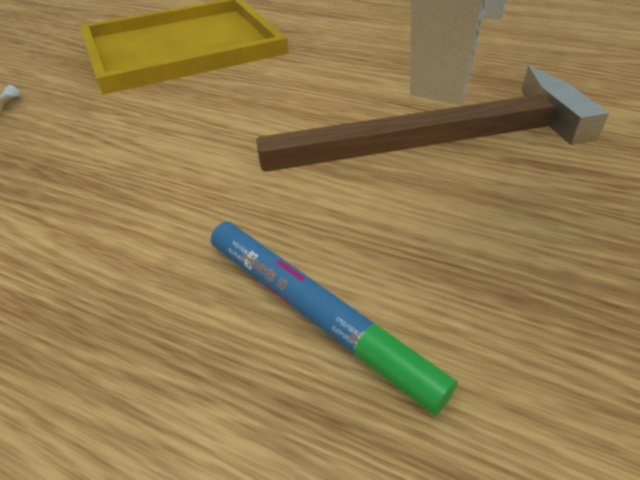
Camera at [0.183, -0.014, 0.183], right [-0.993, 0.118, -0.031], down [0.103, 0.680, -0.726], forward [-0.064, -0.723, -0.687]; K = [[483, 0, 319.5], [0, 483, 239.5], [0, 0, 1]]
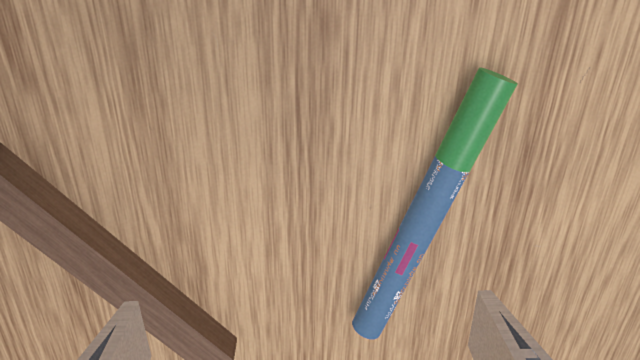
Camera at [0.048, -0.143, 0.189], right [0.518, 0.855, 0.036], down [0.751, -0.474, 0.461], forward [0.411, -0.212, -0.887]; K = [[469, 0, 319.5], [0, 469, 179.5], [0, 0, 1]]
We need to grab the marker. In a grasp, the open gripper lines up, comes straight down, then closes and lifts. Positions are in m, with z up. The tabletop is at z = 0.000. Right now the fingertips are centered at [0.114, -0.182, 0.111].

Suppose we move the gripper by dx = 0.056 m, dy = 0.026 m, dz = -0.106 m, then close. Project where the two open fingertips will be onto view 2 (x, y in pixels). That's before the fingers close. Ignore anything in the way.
[338, 210] and [496, 206]

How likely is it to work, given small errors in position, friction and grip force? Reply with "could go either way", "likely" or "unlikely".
likely
